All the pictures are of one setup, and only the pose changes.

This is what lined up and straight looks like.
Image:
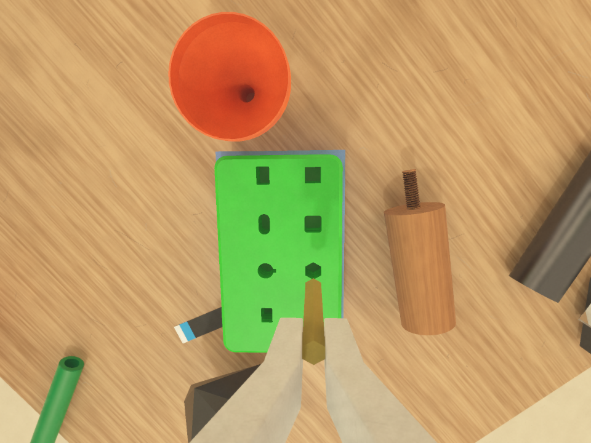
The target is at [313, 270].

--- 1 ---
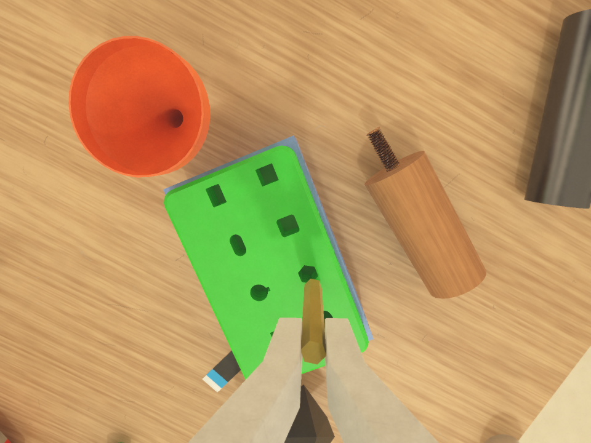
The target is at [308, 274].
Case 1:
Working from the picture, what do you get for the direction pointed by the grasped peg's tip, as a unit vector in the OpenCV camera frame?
[0.05, -0.18, 0.98]
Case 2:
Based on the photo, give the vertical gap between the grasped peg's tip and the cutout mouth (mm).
3.2

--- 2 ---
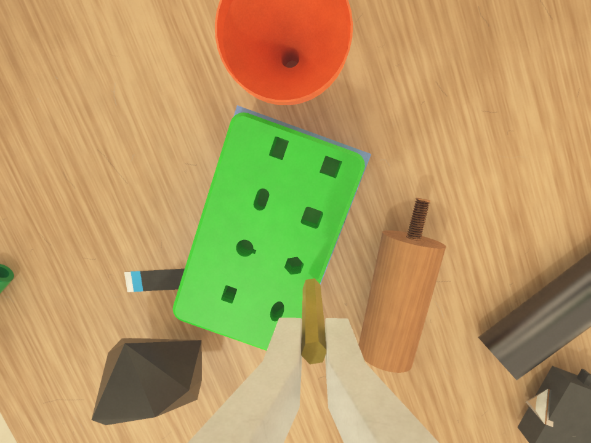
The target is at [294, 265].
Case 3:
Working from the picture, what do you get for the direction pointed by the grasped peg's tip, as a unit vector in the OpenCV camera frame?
[0.03, -0.19, 0.98]
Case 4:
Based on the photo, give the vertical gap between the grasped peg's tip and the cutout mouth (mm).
7.6
